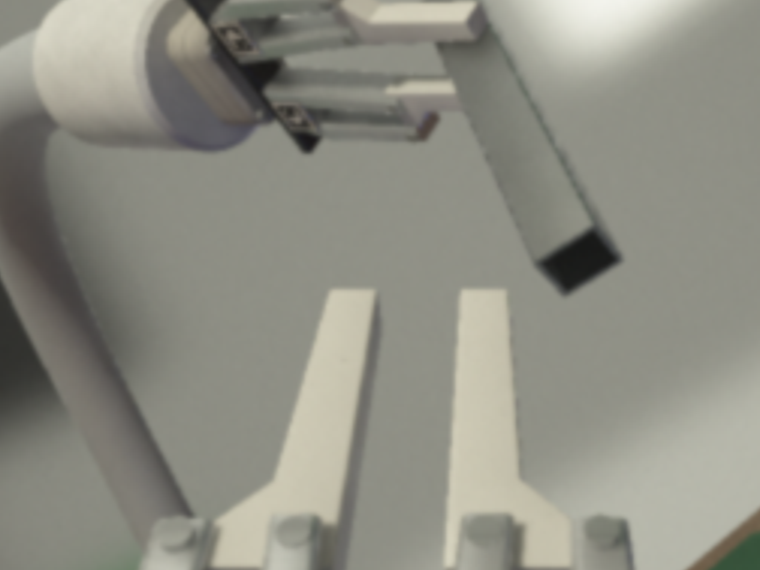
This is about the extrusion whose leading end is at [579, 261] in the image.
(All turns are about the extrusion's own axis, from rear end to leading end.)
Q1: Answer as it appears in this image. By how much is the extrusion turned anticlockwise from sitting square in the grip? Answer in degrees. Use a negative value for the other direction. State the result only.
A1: 7
